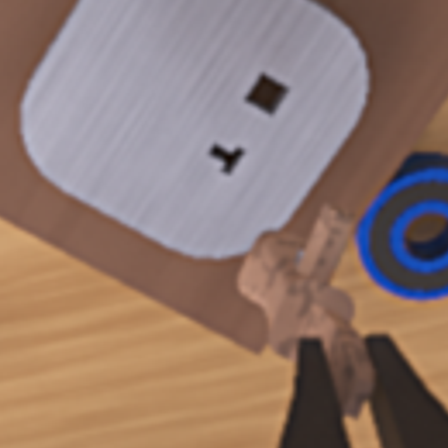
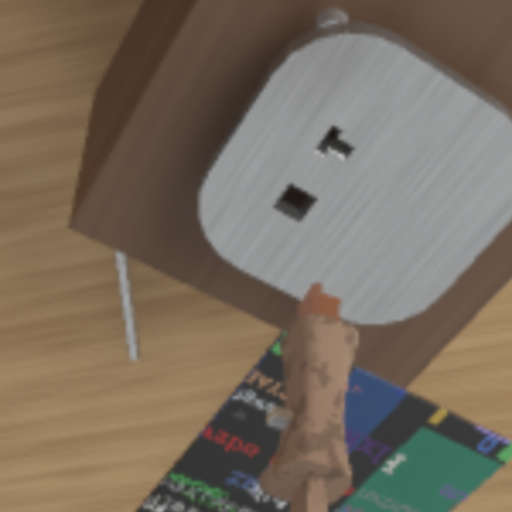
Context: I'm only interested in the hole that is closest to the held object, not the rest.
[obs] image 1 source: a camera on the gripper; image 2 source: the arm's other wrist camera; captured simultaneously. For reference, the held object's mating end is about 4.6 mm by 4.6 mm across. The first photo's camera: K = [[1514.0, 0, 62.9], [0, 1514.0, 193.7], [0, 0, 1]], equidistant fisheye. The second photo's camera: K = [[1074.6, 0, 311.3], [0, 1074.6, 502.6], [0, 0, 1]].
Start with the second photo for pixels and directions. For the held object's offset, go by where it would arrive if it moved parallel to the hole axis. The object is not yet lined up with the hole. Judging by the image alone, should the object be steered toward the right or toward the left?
Toward the right
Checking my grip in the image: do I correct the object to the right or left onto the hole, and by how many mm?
Right, 4 mm
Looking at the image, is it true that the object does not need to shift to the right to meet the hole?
No
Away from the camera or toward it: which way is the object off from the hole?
away
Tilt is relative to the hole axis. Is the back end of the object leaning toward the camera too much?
No
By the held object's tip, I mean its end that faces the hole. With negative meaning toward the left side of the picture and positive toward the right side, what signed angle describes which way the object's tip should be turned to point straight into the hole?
-6.1°
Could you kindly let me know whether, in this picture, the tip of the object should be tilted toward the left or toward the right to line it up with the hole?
The tip should be tilted toward the left.
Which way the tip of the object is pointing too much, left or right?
It points too much to the right.
